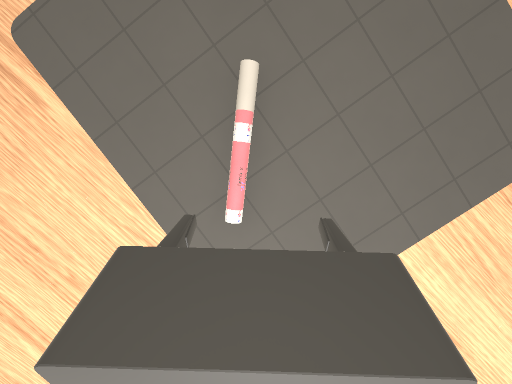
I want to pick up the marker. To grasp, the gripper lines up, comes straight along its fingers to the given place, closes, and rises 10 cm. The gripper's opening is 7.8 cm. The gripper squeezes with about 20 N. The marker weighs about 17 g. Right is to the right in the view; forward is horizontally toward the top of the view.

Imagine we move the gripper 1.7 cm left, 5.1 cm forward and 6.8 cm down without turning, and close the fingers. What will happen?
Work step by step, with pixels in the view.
Open fingertips: (196, 144) and (283, 146)
Their height above the table: 1.0 cm
Way in: clear.
The fingers overlap it by 0.9 cm from their tips.
Width at the pads: 1.5 cm
Once gripped, the pads press on it about 10° from head-on.
Weight: about 17 g
Center of mass: (241, 145)
The pads can hold that.
Answer: It's held firmly, and lifts cleanly.

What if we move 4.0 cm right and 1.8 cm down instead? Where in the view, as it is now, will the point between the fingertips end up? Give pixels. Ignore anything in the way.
(314, 214)

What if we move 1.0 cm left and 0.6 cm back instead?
(241, 229)

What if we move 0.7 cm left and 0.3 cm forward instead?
(246, 216)

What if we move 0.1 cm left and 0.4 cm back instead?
(256, 226)

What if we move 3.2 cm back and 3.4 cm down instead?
(257, 248)

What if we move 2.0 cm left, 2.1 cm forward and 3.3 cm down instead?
(231, 182)
